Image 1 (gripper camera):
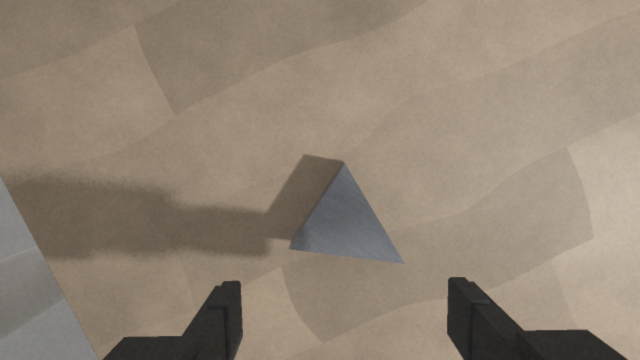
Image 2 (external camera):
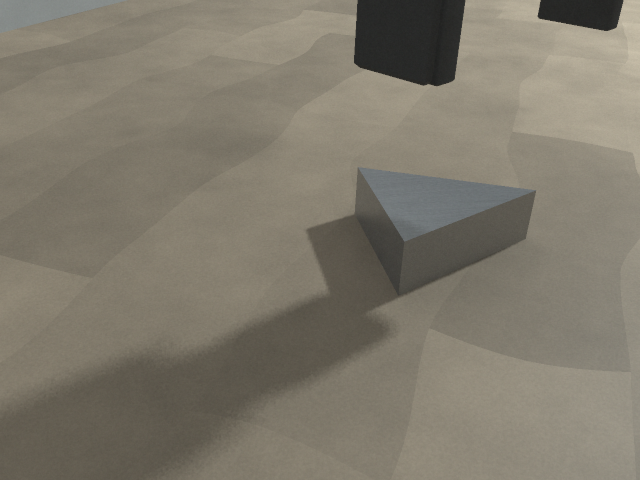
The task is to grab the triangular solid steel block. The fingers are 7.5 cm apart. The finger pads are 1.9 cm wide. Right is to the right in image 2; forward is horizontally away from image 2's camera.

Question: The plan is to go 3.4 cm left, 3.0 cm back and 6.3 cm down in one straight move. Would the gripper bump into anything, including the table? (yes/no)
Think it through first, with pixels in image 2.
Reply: Path of the gripper's tip: [503, 44] to [359, 311]
Height above the table: 6.9 cm to 0.6 cm
After 6.4 cm, a finger hits the triangular solid steel block at [479, 213].
Answer: yes
